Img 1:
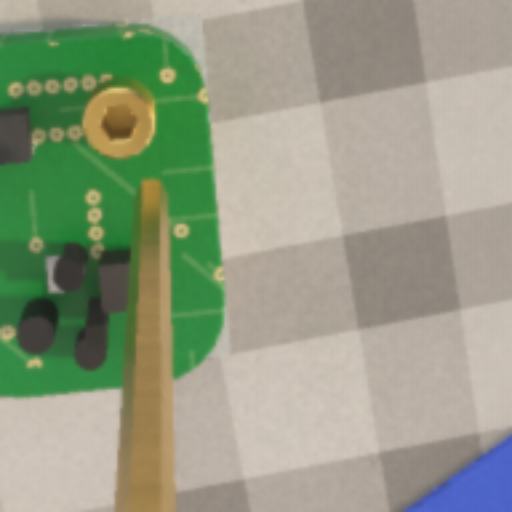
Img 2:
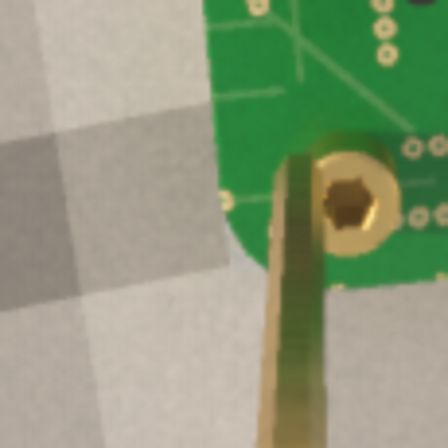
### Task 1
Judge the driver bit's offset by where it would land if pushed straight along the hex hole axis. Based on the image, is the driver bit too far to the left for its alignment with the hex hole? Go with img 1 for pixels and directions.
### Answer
No
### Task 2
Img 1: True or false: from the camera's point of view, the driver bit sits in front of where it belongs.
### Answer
False
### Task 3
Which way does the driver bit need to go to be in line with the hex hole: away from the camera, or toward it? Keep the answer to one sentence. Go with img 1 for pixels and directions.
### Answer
It needs to go toward the camera.
